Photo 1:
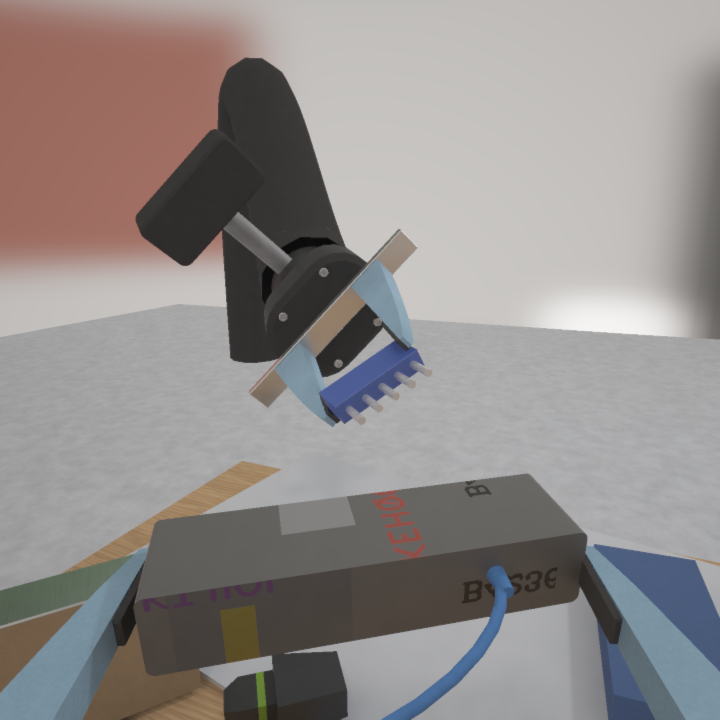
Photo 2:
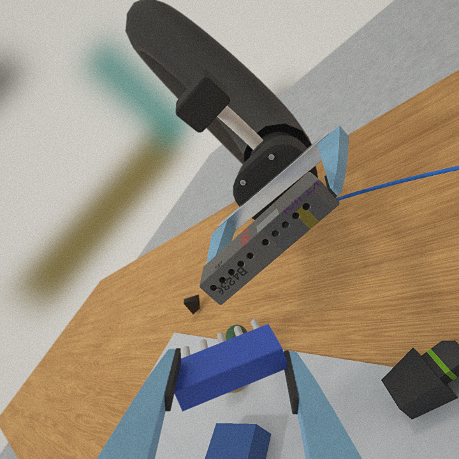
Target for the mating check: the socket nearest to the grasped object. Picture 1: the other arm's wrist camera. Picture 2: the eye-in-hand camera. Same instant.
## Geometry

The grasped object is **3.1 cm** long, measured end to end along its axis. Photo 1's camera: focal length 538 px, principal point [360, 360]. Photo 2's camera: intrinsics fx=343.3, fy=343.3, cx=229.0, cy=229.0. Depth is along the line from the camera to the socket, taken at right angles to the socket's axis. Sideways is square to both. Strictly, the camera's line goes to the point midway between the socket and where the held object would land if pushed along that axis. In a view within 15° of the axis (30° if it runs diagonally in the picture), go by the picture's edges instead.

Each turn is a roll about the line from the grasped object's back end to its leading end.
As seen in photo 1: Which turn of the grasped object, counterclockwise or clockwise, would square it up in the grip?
counterclockwise

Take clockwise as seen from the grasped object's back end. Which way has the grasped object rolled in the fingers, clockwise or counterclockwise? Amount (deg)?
counterclockwise, 19°

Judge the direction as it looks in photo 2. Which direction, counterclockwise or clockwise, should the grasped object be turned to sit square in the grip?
clockwise

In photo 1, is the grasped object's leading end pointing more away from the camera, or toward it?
toward
